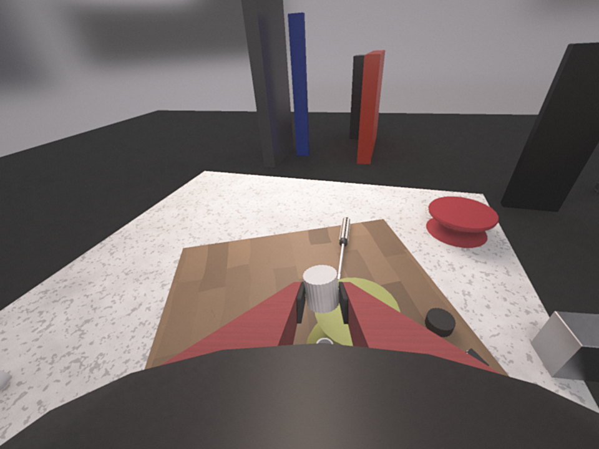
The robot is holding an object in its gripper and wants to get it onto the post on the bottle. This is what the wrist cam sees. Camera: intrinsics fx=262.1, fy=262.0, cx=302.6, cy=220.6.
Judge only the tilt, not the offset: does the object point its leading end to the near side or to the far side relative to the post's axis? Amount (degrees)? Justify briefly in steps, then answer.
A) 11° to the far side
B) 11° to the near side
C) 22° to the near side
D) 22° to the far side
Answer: If it were straight, the object would be seen about 39° from end-on
It's seen about 50° from end-on
Its top leans 50 - 39 = 11° to the far side, so its leading end points to the near side
So: B
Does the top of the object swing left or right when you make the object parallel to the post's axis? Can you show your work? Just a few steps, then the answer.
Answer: Leading end at (323, 301)
10 mm back along its center line: (321, 287)
If it were straight, that would be at (323, 289)
The difference has a component of 1.7 px left
At about 1.84 px/mm, that's 1.7 / 1.84 = 0.9 mm
Its top leans asin(0.9 / 10) = 5° that way, so its leading end points right
So: Right
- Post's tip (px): (324, 346)
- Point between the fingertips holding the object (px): (322, 291)
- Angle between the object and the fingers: 68°
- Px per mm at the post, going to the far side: 1.5
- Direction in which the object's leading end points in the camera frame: [0.13, 0.92, 0.38]
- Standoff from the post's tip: 44.1 mm
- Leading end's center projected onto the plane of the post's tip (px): (323, 345)
